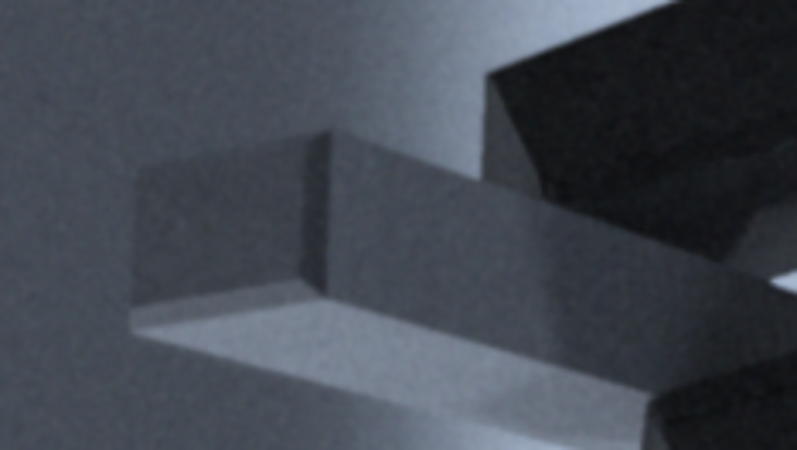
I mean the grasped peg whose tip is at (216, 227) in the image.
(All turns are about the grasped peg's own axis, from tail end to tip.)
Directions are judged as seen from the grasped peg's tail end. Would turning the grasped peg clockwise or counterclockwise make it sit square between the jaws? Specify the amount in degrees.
Clockwise, 30°
